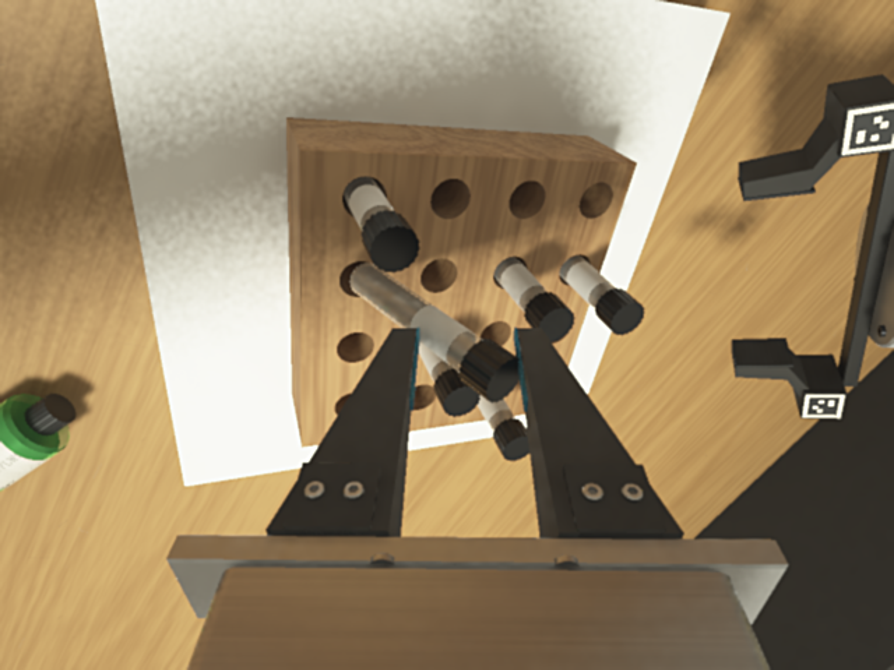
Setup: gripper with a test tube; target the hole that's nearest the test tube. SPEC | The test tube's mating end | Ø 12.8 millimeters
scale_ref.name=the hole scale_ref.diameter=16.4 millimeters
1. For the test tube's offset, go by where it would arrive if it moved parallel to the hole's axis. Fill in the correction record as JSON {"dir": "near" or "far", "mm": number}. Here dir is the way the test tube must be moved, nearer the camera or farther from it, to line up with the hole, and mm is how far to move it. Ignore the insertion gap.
{"dir": "far", "mm": 5}
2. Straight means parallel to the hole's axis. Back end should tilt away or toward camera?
toward
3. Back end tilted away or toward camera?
away
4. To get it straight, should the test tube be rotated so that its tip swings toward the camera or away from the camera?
Away from the camera
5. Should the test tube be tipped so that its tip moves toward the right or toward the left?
Its tip should move toward the right.
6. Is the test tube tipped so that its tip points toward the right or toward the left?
Its tip points toward the left.
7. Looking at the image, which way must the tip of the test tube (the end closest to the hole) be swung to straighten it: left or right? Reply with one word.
right
